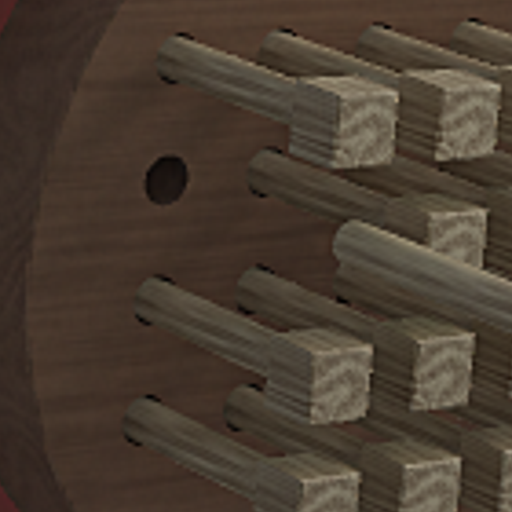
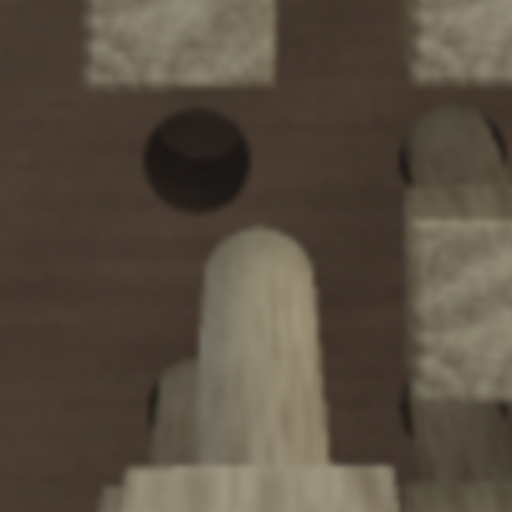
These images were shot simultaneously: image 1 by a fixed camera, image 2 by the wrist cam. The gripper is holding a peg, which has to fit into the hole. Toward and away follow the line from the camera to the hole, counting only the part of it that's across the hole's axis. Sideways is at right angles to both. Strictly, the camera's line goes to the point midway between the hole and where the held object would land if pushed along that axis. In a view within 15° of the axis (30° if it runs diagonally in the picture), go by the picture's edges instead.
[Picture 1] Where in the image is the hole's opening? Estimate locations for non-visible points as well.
(166, 180)
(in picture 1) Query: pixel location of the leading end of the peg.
(348, 241)
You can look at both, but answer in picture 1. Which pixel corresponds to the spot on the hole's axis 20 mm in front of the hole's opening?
(242, 212)
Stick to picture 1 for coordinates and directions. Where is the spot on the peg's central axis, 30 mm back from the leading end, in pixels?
(477, 293)
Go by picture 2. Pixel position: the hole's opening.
(197, 161)
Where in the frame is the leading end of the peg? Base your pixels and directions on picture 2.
(258, 279)
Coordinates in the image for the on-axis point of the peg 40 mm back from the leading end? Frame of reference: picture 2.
(260, 468)
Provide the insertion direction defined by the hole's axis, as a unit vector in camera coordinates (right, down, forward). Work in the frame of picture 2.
[0.01, -0.15, 0.99]
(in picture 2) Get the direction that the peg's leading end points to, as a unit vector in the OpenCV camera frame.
[0.02, -0.15, 0.99]
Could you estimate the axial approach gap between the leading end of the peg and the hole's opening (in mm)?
40 mm
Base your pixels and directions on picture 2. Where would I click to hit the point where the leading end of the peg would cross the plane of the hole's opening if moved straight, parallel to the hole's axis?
(256, 154)
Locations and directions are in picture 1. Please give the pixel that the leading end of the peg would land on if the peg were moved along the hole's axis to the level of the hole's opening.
(190, 175)
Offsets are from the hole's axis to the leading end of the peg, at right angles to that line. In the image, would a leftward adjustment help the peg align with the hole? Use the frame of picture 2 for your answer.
Yes
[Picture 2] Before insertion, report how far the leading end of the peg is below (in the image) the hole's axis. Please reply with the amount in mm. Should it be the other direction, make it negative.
-1
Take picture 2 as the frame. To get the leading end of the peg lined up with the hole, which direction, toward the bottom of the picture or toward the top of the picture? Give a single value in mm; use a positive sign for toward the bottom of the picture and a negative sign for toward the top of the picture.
1
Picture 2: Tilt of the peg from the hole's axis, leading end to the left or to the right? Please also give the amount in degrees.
Right, 0.1°
